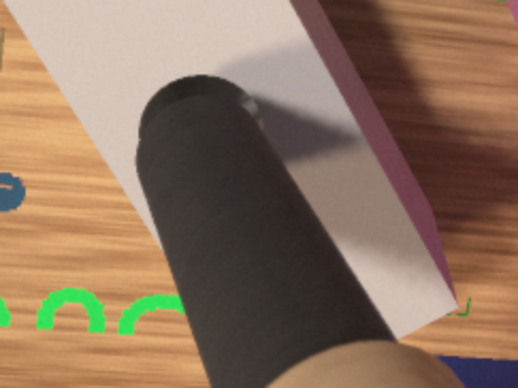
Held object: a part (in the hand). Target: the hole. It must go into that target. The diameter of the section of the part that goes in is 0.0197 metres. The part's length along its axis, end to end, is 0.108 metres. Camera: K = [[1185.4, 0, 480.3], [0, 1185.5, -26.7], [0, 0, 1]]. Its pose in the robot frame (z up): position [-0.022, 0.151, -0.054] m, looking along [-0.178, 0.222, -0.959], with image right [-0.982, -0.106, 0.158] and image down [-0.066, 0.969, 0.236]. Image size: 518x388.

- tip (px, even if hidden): (198, 150)
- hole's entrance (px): (201, 132)
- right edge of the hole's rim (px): (262, 141)
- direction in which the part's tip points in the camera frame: [-0.39, -0.23, 0.89]
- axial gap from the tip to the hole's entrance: 7.4 mm
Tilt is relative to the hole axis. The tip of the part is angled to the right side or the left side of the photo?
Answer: It is angled to the left side.
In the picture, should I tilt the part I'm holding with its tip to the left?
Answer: No
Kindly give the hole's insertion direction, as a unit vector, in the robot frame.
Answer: [0.00, 0.00, -1.00]
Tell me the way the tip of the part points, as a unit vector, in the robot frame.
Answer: [0.24, 0.01, -0.97]
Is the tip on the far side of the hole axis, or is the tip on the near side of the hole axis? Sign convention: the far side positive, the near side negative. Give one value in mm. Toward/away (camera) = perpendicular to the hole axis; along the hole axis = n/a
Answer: 0.0
